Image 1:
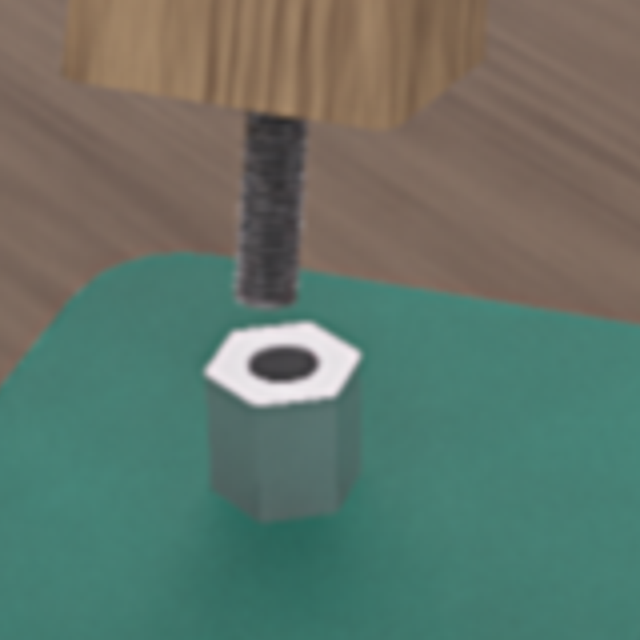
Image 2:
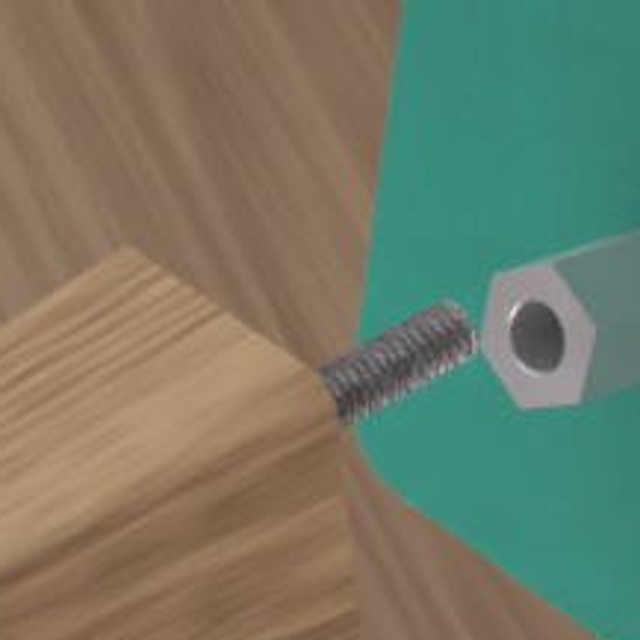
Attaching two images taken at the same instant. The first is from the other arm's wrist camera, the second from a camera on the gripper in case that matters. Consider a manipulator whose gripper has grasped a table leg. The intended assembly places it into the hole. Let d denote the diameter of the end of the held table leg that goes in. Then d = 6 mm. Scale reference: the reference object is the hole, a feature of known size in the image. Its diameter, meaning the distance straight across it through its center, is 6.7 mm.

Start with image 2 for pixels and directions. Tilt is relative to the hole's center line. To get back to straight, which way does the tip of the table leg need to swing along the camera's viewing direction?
Away from the camera

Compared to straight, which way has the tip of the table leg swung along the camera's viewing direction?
Toward the camera
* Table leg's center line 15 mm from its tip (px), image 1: (275, 142)
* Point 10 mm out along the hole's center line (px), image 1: (280, 272)
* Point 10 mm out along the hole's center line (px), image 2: (442, 369)

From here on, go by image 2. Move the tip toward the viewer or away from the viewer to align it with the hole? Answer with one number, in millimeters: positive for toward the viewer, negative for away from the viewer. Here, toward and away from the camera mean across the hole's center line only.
-2.3

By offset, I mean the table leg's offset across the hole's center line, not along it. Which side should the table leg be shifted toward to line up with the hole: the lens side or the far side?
the far side
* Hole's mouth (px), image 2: (535, 338)
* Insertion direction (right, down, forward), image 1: [-0.02, 0.85, 0.53]
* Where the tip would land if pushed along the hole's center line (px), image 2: (543, 300)
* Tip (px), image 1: (265, 299)

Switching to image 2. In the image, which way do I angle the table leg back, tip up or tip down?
Tip down

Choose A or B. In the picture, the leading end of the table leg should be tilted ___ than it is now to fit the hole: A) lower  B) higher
A
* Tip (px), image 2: (456, 328)
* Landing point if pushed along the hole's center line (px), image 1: (268, 384)
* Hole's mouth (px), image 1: (283, 363)
